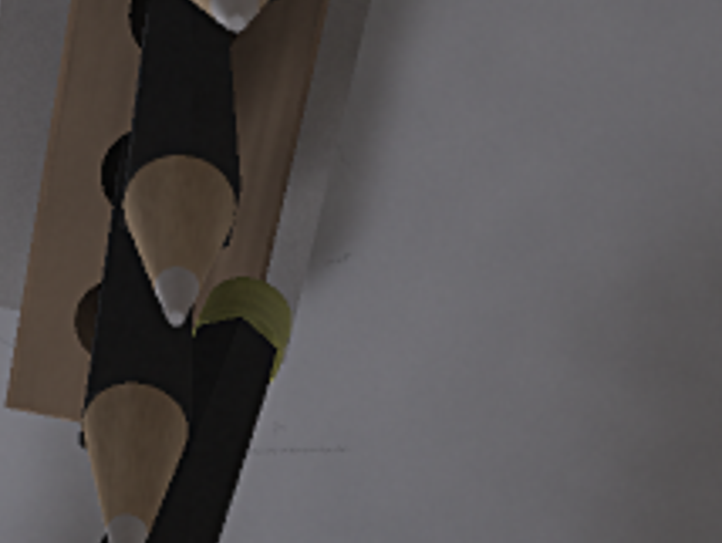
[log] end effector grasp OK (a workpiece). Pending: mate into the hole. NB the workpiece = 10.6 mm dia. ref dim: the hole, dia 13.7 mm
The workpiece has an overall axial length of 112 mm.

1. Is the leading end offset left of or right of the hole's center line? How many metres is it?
Right, 0.016 m
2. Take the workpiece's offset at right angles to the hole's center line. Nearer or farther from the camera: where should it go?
farther
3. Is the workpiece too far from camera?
No
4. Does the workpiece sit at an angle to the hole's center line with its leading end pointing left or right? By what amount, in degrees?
Right, 12°
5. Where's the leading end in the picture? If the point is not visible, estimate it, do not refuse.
(249, 313)
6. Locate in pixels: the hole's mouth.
(125, 323)
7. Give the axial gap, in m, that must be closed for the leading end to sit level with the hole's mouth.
0.011 m
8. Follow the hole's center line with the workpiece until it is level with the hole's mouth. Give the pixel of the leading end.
(246, 272)
